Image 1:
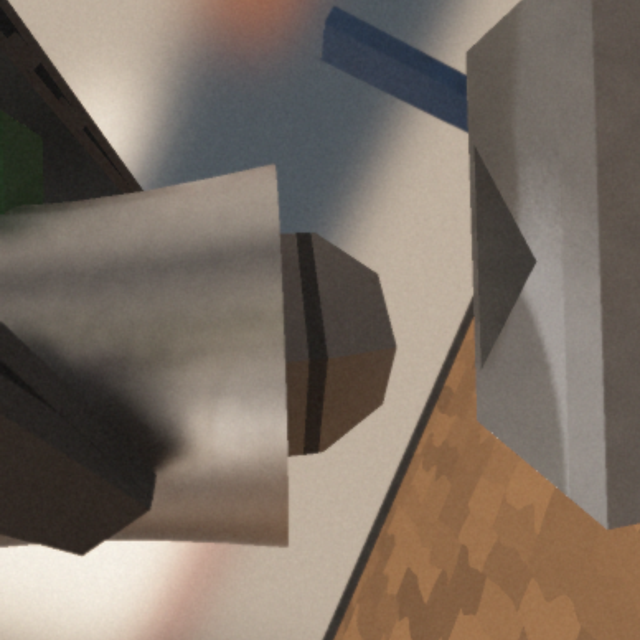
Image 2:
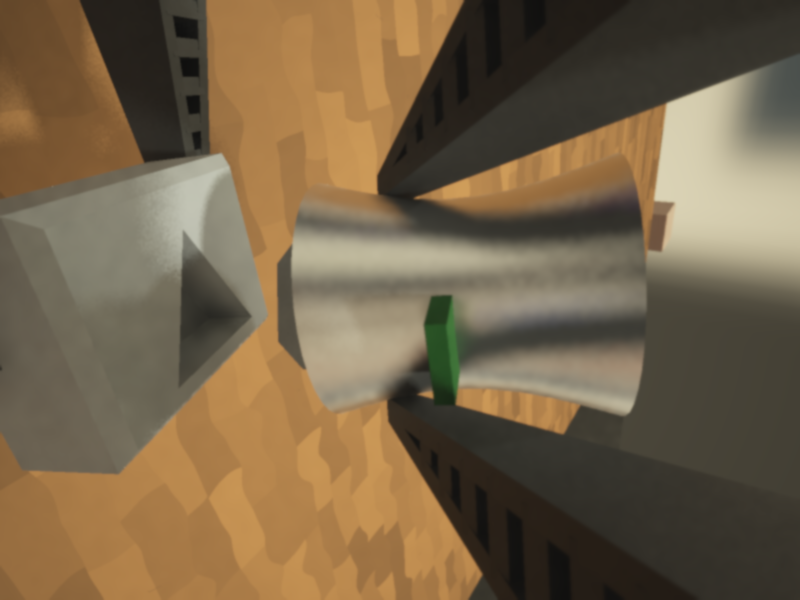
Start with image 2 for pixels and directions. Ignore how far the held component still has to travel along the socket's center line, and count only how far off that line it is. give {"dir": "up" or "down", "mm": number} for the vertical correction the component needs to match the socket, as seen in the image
{"dir": "down", "mm": 0.7}

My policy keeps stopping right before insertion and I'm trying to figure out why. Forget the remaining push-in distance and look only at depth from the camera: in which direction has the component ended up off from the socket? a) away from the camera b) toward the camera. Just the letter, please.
a

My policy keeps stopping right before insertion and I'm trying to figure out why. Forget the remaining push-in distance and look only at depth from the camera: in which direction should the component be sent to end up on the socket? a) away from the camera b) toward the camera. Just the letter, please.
b

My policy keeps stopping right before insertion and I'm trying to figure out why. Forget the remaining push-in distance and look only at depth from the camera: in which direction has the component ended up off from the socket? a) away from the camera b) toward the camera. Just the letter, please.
a

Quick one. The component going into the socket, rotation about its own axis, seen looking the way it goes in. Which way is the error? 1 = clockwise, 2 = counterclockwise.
2

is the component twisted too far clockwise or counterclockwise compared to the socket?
counterclockwise

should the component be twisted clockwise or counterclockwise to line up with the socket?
clockwise
